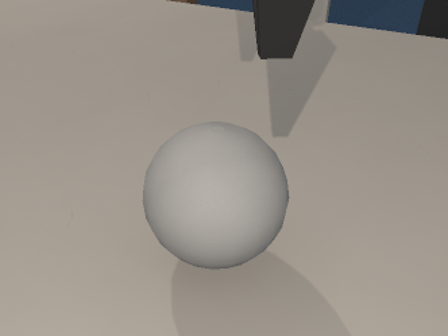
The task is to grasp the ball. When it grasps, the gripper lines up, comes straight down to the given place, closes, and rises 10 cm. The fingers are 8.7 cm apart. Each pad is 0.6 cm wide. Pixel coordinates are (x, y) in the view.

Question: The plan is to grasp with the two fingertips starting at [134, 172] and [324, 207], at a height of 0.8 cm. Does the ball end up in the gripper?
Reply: No.
